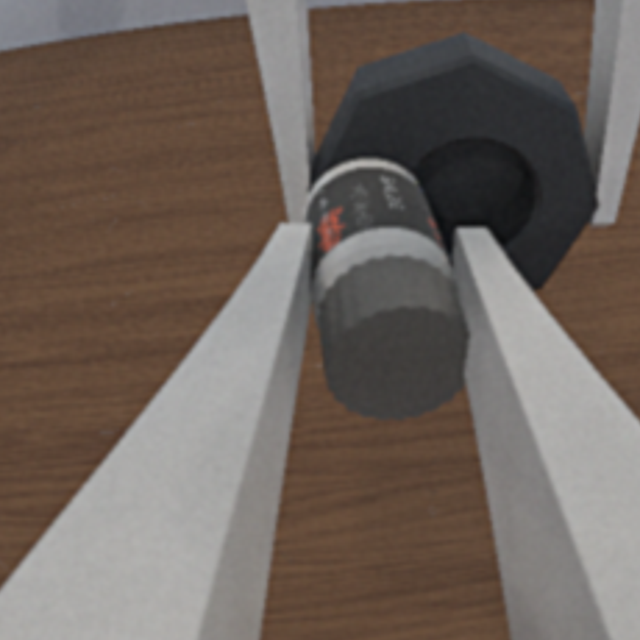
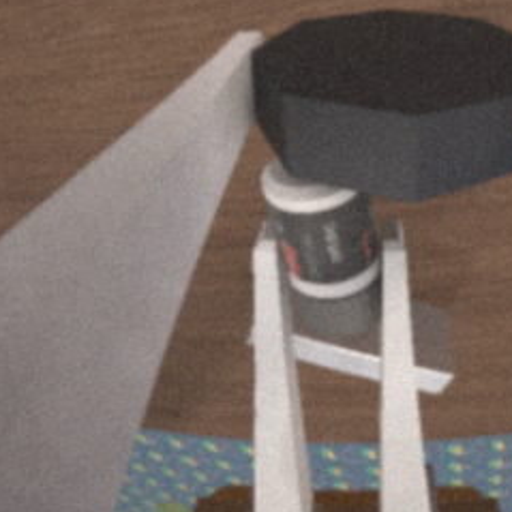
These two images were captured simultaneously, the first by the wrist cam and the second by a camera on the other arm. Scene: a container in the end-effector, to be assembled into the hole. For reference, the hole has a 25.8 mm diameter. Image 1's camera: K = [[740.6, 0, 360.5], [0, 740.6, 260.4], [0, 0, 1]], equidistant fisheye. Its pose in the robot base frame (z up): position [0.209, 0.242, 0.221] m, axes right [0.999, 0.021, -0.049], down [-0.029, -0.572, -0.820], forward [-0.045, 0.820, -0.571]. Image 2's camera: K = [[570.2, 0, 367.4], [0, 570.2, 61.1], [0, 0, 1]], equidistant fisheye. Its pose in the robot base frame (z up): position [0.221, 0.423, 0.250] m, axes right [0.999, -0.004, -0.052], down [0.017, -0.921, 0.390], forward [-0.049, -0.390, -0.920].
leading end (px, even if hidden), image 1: (363, 209)
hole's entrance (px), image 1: (472, 202)
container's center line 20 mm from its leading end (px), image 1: (378, 271)
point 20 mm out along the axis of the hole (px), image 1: (484, 257)
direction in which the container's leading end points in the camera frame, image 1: [-0.12, -0.56, 0.82]
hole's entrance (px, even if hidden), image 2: (413, 123)
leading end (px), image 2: (311, 162)
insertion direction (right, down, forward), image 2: [0.00, -0.93, -0.36]
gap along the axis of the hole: 7.7 mm
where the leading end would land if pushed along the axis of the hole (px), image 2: (309, 129)
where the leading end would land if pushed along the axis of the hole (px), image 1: (364, 189)
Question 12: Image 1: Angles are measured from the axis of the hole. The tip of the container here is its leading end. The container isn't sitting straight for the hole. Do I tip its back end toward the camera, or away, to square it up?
Toward
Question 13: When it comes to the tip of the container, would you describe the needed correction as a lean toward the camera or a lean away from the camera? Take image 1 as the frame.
Away
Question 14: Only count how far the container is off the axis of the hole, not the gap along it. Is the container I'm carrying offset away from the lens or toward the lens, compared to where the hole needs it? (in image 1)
It's offset toward the lens.
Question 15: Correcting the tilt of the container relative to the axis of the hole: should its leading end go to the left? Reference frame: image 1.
no
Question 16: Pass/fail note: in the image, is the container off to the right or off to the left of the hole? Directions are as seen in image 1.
Off to the left
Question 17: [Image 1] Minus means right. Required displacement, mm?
-20.6 mm
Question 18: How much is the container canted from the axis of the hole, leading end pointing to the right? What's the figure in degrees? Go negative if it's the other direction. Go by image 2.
-8
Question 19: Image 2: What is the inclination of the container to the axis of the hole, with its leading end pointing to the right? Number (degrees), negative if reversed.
-8
